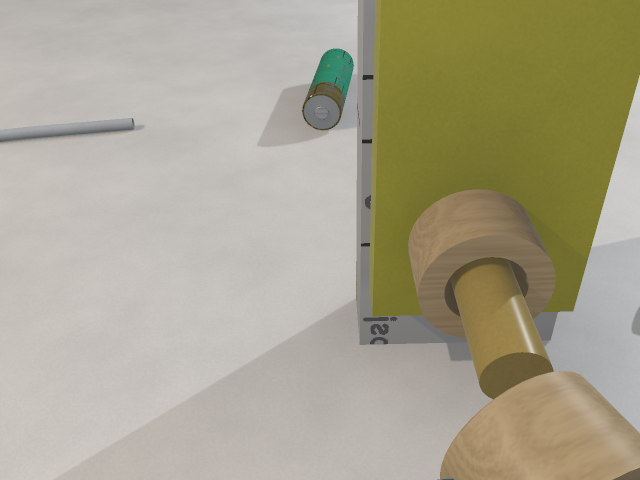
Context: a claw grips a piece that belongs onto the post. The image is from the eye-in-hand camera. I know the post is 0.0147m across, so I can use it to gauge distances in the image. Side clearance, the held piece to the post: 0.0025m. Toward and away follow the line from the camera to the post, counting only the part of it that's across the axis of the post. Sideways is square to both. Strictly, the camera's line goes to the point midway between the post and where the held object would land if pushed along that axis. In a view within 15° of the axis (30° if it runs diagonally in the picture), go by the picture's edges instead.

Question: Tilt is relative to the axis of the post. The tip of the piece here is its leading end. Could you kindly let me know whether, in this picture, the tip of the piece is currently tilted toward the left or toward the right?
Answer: The tip is tilted toward the left.

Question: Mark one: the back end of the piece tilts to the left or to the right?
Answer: right

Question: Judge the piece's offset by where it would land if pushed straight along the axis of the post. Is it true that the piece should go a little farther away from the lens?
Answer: Yes

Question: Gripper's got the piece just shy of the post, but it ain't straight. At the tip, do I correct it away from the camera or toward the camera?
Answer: Away

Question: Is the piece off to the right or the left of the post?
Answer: It's off to the left.
